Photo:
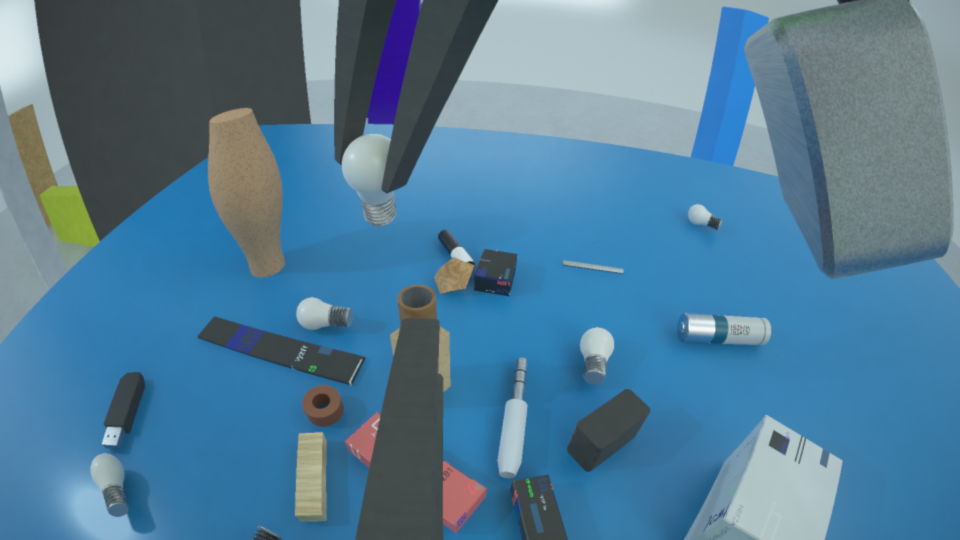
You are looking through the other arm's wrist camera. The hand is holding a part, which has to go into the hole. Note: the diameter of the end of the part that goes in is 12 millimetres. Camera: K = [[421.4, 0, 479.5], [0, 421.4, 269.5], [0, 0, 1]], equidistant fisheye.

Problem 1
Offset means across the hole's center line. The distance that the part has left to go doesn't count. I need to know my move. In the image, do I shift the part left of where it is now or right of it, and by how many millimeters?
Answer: Right of it, 11 mm
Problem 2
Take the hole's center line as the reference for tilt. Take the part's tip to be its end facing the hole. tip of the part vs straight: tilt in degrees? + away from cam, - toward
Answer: +20°
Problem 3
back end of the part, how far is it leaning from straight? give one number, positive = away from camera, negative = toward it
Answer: -20°
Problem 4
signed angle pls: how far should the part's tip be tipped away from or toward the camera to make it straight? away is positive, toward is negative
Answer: -20°
